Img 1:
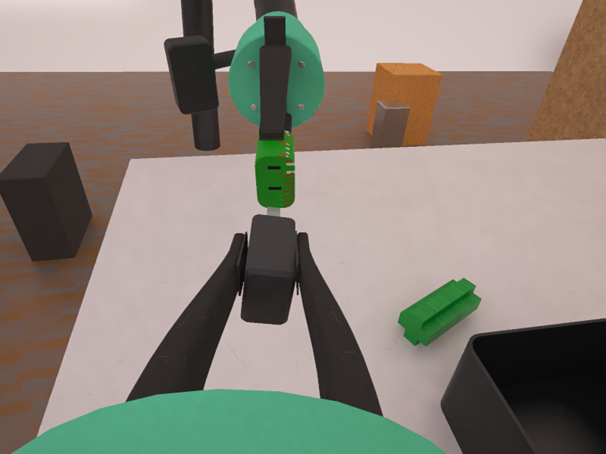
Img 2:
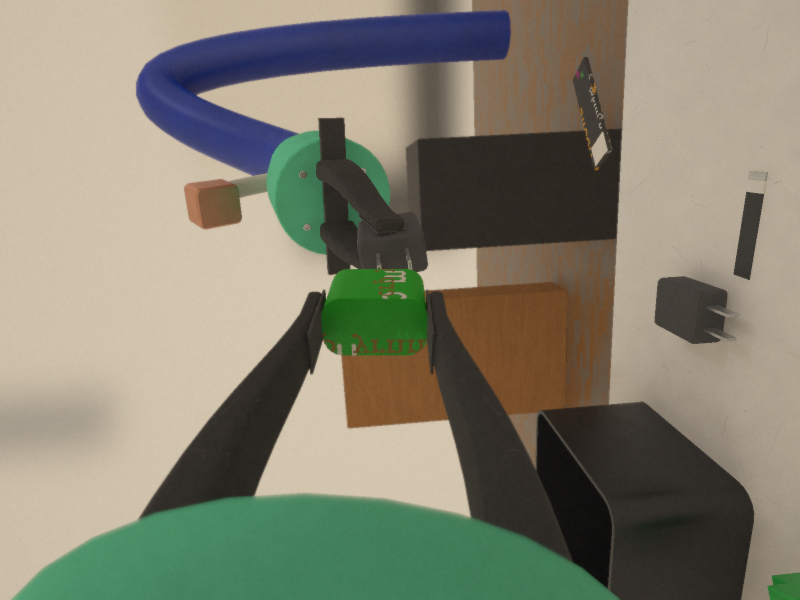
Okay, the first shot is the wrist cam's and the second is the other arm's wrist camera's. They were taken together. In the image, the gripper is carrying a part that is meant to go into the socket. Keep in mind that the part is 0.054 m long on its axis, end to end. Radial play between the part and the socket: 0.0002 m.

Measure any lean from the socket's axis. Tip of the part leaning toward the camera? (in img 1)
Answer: No

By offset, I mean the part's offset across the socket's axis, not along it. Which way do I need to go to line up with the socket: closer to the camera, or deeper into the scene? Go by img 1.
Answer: Closer to the camera.

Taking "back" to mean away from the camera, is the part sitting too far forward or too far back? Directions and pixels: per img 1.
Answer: too far back

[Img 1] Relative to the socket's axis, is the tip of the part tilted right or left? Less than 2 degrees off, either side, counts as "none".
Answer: none

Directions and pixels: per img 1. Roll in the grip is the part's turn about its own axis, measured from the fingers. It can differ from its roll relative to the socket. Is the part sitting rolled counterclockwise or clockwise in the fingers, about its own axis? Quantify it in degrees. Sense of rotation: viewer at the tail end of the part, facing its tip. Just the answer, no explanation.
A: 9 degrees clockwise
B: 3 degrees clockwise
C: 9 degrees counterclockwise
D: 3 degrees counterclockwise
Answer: A

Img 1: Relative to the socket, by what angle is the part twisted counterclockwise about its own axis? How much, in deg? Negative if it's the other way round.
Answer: -9

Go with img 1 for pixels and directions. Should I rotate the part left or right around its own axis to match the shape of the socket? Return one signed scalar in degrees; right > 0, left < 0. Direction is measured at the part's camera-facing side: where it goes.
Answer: -9
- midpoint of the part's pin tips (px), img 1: (272, 218)
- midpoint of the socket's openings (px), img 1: (274, 178)
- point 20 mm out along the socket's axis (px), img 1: (273, 201)
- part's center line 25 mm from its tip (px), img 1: (270, 251)
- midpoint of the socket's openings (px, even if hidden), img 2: (368, 293)
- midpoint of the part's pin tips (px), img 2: (395, 270)
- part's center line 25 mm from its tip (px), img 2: (392, 251)
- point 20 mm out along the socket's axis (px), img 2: (371, 274)
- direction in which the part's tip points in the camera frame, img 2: [0.06, 0.40, -0.91]
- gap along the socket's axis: 21.7 mm
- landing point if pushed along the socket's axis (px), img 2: (394, 290)
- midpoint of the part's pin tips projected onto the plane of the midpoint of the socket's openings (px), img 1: (273, 193)

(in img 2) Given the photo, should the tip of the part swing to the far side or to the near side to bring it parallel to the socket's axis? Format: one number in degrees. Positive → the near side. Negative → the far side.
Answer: 0
